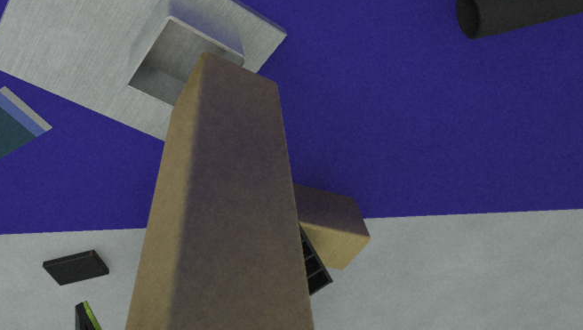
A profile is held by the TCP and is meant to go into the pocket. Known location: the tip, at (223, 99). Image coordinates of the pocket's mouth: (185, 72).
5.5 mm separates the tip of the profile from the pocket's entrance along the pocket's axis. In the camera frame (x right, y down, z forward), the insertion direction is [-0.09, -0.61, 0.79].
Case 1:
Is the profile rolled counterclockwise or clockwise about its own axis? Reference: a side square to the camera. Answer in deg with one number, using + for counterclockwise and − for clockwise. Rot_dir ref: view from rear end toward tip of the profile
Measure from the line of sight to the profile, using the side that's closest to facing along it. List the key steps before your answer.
Across its tip, its midline runs from (185, 83) to (259, 115)
Square to the camera, that would run from (182, 98) to (264, 101)
So it's rolled about 24° clockwise
Answer: -24
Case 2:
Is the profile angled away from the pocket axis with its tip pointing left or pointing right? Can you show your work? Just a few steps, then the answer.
Tip at (223, 99)
50 mm back along its center line: (219, 196)
If it were straight, that would be at (238, 204)
The difference has a component of 18.9 px left
At about 3.62 px/mm, that's 18.9 / 3.62 = 5.2 mm
Its rear end leans asin(5.2 / 50) = 6° that way, so its tip points right
Answer: right
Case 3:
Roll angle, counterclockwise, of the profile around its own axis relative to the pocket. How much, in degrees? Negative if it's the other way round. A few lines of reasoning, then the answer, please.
Across its tip, its midline runs from (185, 83) to (259, 115)
Matched to the pocket, that would run from (188, 79) to (256, 119)
So it's rolled about 8° counterclockwise
Answer: 8
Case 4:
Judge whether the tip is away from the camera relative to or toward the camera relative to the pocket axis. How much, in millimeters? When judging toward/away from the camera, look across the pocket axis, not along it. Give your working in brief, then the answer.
Tip at (223, 99), pocket at (185, 72)
Gap along the axis ≈ 5.5 mm
Pushed straight in, it lands at (222, 91)
Its miss has a component of 22.3 px away from the camera
Scale that way ≈ 2.28 px/mm
Offset = 22.3 / 2.28 = 9.8 mm
Answer: away, 9.8 mm
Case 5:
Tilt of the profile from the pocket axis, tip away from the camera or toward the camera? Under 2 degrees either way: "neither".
away
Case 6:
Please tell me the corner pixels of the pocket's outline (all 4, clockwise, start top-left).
(169, 18), (243, 60), (198, 118), (127, 84)
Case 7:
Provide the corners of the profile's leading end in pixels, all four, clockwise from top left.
(203, 49), (280, 84), (240, 144), (169, 114)
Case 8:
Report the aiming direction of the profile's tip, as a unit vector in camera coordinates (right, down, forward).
[0.02, -0.56, 0.83]
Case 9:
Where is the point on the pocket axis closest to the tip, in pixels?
(185, 80)
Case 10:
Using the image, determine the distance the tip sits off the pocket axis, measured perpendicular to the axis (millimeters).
16.2 mm
